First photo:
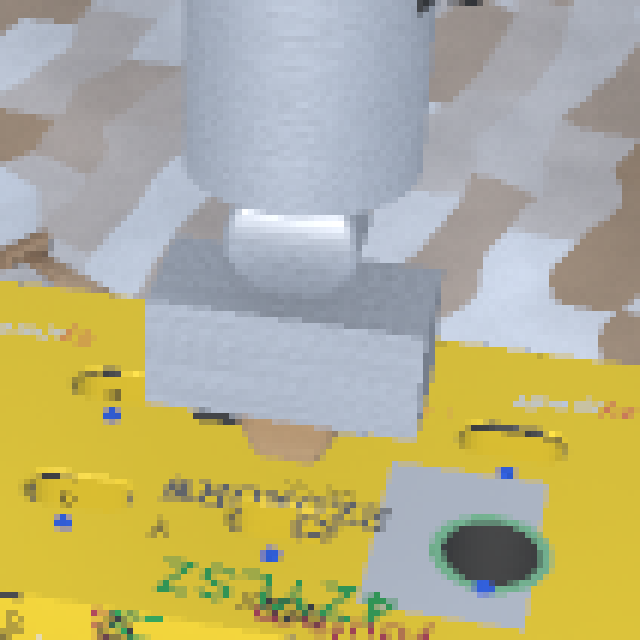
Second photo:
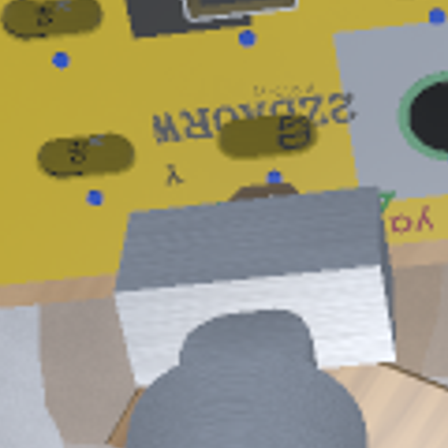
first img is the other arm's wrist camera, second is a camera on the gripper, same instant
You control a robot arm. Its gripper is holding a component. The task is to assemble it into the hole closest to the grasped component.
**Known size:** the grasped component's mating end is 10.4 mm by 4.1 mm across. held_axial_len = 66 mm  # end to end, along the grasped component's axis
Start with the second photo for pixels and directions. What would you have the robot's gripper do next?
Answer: It's lined up and straight, so push it straight in.
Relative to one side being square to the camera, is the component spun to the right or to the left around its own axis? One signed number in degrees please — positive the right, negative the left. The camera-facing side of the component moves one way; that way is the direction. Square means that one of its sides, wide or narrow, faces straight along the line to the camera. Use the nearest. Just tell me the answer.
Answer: -13
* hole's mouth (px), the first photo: (281, 521)
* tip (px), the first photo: (287, 451)
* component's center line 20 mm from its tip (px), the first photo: (295, 289)
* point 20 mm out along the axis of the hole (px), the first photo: (288, 368)
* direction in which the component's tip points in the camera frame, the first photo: [0.00, 0.78, 0.62]
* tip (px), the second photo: (266, 194)
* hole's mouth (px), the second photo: (266, 136)
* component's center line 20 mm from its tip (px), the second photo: (256, 323)
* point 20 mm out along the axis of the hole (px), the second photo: (257, 252)
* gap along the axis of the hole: 10 mm
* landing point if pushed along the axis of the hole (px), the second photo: (270, 140)
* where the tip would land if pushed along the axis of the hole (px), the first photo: (283, 525)
